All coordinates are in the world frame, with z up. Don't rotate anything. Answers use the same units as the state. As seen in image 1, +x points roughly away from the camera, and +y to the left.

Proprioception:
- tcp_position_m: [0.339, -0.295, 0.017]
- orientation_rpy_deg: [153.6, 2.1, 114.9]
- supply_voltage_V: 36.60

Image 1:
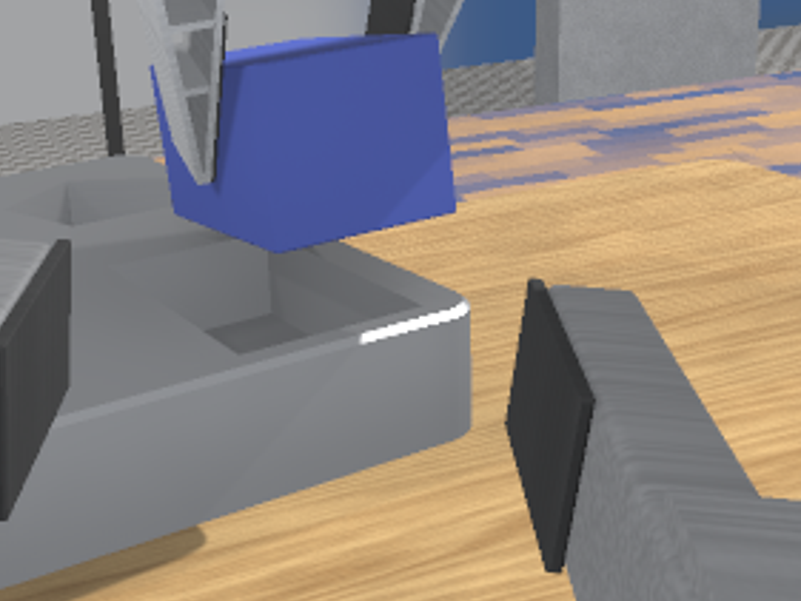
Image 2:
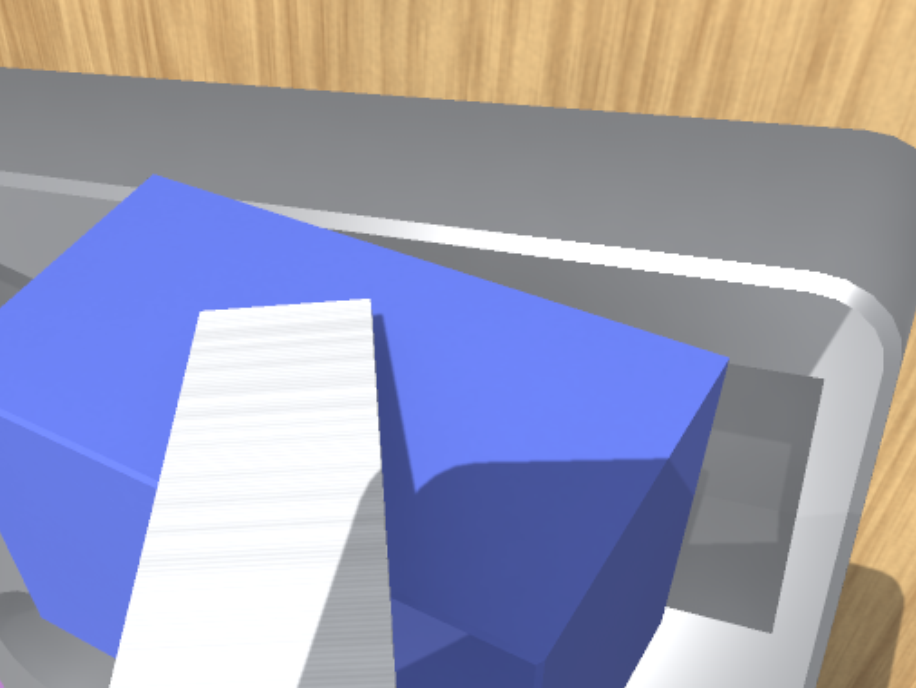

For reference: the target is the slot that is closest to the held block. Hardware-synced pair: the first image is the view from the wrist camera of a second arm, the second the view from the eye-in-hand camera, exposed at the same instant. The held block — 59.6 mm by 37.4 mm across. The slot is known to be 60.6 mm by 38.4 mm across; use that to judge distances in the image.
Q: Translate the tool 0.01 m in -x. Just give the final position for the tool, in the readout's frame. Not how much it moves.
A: [0.329, -0.295, 0.017]
